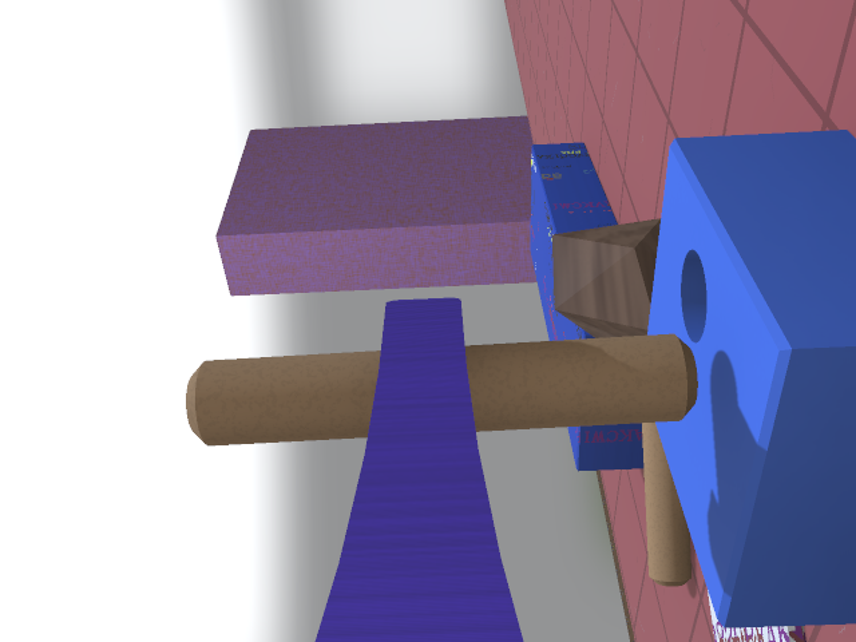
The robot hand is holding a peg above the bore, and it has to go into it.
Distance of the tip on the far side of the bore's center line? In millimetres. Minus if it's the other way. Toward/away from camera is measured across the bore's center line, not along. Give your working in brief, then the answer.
Tip at (689, 376), bore at (693, 296)
Gap along the axis ≈ 4.7 mm
Pushed straight in, it lands at (721, 375)
Its miss has a component of 24.2 px to the near side
Scale that way ≈ 1.86 px/mm
Offset = 24.2 / 1.86 = 13.0 mm
Answer: -13.0
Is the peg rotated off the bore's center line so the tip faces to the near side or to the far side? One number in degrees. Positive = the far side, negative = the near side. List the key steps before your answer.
If it were straight, the peg would be seen about 75° from end-on
It's seen about 76° from end-on
Its back end leans 76 - 75 = 1° to the far side, so its tip points to the near side
Answer: -1
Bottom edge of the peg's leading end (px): (691, 406)
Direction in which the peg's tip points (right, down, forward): [1.00, -0.06, -0.04]
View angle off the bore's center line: 75°
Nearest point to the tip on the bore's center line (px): (664, 297)
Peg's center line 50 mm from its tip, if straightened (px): (352, 390)
